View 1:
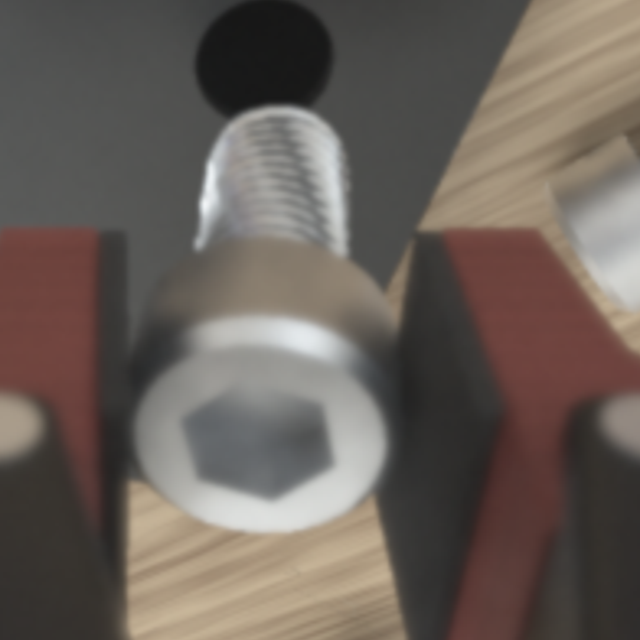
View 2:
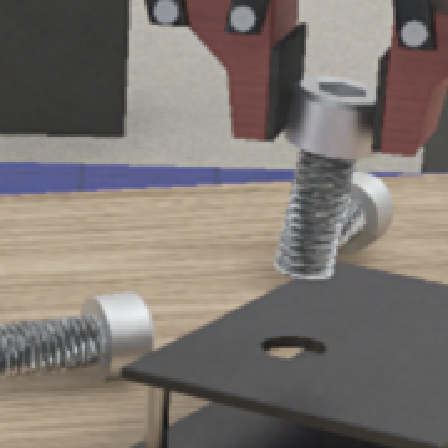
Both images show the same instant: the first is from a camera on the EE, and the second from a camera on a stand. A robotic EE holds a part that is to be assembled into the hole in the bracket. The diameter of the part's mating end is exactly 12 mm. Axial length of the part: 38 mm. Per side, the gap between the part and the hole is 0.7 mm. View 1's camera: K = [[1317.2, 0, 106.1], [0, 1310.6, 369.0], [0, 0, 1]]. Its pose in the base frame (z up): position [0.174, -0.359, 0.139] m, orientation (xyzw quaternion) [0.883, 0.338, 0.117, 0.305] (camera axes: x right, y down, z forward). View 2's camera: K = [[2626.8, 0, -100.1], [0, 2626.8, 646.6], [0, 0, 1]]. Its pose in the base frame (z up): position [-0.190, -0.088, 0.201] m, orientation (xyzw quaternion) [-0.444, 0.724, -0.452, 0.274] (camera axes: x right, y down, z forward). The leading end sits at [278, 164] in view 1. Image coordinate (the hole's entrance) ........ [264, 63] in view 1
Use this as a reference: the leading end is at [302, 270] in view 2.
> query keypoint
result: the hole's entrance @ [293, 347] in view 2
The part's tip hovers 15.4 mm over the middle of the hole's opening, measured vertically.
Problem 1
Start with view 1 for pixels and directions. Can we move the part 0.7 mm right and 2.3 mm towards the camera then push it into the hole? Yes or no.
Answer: No. Swing the part's rear end 8 degrees right and 2 degrees away from the camera, pivoting on its leading end. Then make that move, and slide it straight in.
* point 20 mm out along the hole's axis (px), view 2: [301, 251]
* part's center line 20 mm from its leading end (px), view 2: [323, 175]
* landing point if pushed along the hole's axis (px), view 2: [296, 343]
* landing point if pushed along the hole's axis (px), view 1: [261, 86]
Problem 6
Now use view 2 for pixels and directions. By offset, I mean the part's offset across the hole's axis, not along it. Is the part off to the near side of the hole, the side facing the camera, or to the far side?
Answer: far
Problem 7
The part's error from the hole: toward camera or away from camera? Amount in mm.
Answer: Away from camera, 2.3 mm.
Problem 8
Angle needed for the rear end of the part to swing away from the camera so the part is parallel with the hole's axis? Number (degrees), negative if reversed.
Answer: 2
